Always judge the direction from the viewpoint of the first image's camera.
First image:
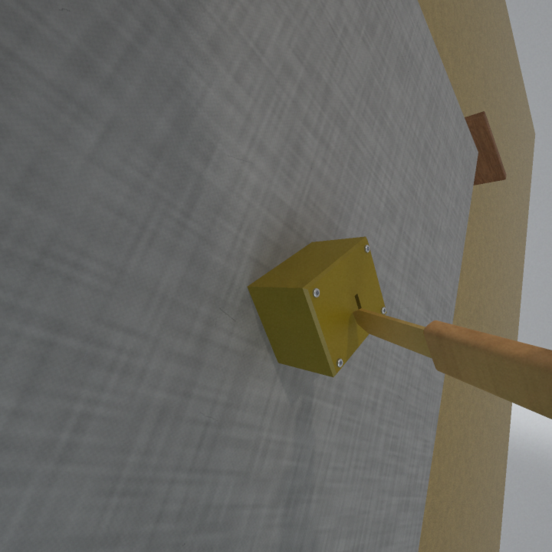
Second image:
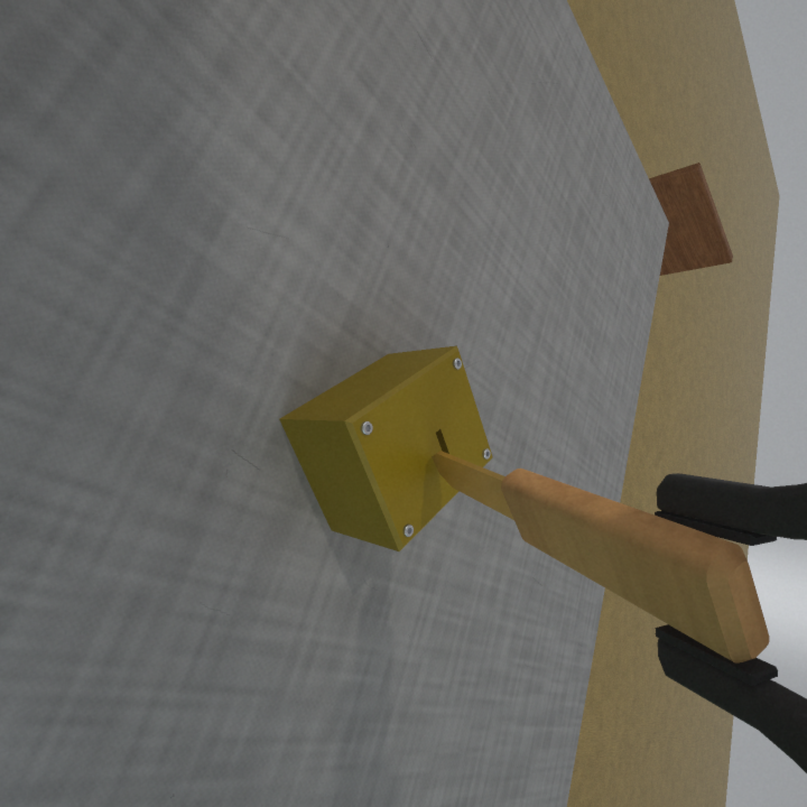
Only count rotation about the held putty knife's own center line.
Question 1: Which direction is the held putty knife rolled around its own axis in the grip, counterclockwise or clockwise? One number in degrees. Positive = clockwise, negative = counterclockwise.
-28

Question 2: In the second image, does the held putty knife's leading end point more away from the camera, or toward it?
away

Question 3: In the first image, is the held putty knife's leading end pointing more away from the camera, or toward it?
away
